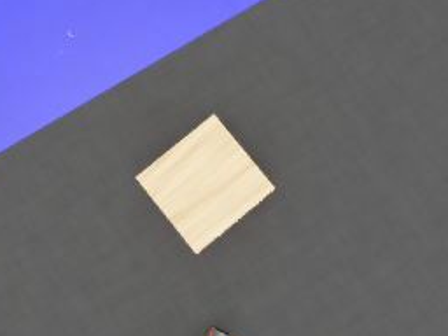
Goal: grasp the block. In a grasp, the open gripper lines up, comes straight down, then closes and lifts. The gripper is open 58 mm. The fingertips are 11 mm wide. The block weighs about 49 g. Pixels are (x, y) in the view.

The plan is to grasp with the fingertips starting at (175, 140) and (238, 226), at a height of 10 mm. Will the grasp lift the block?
Yes
